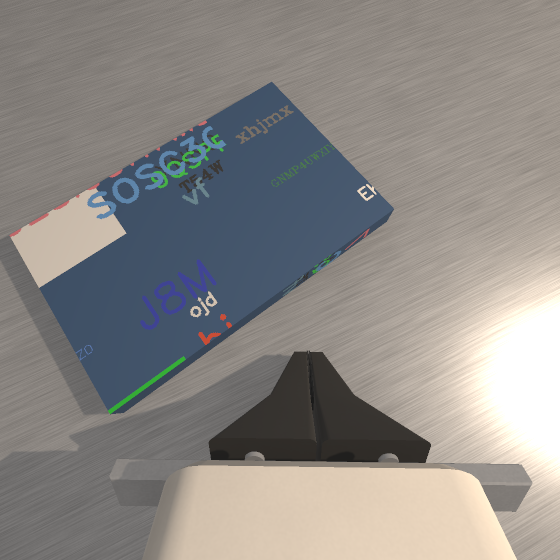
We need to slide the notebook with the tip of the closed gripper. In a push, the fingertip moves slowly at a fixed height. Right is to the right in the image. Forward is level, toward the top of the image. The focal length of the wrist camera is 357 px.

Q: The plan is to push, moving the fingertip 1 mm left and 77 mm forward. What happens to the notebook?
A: It slides, and turns counterclockwise by about 25° (seen from above).
